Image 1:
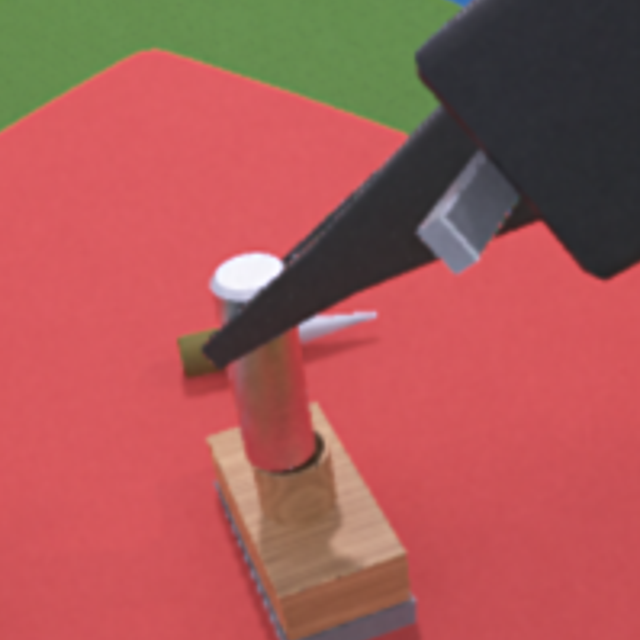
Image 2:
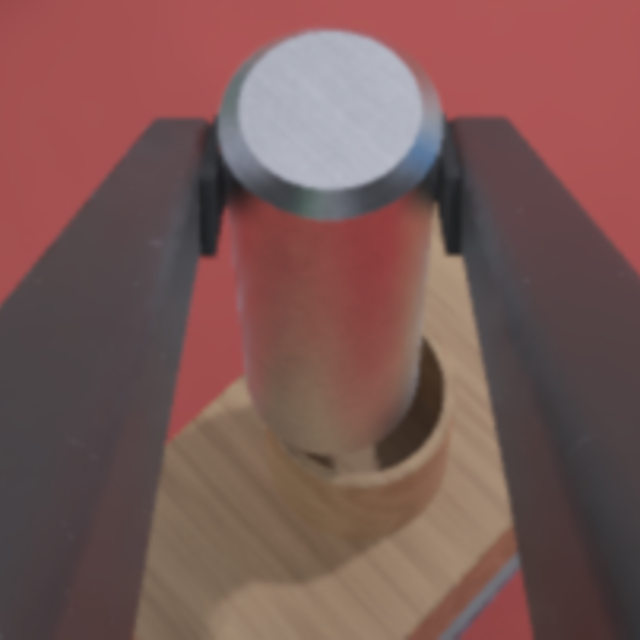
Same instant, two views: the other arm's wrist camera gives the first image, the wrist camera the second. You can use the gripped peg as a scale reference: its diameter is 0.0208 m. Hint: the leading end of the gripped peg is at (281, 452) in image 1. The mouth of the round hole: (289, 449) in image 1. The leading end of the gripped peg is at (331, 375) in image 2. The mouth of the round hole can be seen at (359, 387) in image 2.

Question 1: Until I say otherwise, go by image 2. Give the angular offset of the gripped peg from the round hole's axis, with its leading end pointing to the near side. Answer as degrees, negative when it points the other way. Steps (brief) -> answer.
Leading end at (331, 375)
50 mm back along its center line: (330, 169)
If it were straight, that would be at (330, 169)
The difference has a component of 0.0 px to the near side
At about 9.11 px/mm, that's 0.0 / 9.11 = 0.0 mm
Its back end leans asin(0.0 / 50) = 0° that way
So: 0
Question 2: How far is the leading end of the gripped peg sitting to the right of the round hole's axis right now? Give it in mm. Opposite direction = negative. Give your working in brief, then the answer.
Leading end at (331, 375), round hole at (359, 387)
Gap along the axis ≈ 1.6 mm
Pushed straight in, it lands at (331, 380)
Its miss has a component of 27.9 px left
Scale that way ≈ 8.18 px/mm
Offset = 27.9 / 8.18 = 3.4 mm
So: -3.4
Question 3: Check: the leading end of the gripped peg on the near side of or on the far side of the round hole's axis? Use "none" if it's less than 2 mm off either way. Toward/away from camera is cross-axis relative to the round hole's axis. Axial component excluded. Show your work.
Image 2: leading end at (331, 375), round hole at (359, 387)
Image 1: leading end at (281, 452), round hole at (289, 449)
Let g be the gap along the axis, d the offset away from image 2's camera, and s the offset to the right in image 2
s ≈ -3.4 mm
In image 2 it looks 1.3 mm out along the axis: 0.38 g + 0.93 d + 0.02 s = 1.3
In image 1 it looks -0.3 mm out along the axis: 0.77 g + 0.35 d + 0.54 s = -0.3
Solving: g = 1.6 mm, d = 0.8 mm
So: none
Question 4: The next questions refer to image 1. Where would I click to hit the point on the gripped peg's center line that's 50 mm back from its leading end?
(255, 308)
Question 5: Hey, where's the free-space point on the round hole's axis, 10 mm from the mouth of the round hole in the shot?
(284, 423)
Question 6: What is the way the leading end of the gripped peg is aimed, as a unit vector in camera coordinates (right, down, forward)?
[0.04, 0.69, 0.73]
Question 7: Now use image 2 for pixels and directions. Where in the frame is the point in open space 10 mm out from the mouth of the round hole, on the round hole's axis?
(360, 353)
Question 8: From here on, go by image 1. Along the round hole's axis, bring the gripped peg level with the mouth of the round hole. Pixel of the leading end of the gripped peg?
(281, 456)
